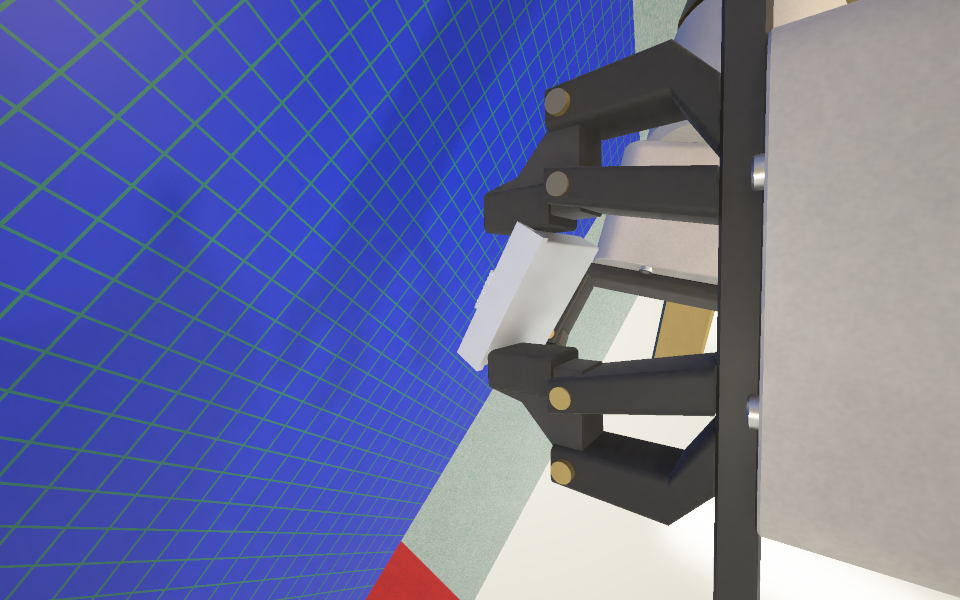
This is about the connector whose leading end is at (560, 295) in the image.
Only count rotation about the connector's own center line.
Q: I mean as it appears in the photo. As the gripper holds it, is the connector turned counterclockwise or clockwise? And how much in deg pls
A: clockwise, 31.7°
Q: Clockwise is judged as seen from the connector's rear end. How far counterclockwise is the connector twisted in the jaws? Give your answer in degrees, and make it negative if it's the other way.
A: -31.7
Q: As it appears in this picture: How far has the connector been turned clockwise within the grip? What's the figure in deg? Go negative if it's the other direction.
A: 31.7
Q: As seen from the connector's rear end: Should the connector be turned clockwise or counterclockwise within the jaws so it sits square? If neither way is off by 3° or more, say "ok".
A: counterclockwise
